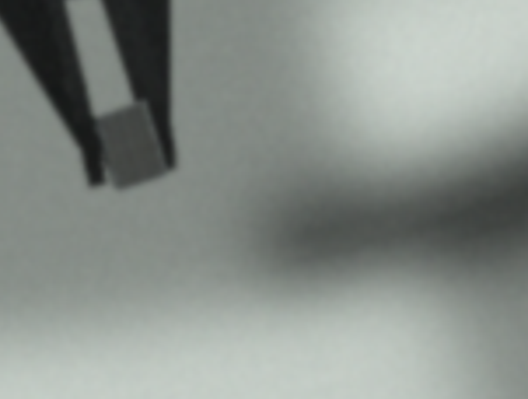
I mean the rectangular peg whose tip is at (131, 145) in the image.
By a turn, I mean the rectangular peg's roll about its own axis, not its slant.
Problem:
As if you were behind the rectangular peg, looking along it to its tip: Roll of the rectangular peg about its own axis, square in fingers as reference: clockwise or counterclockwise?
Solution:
clockwise
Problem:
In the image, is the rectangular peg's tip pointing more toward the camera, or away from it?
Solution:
toward
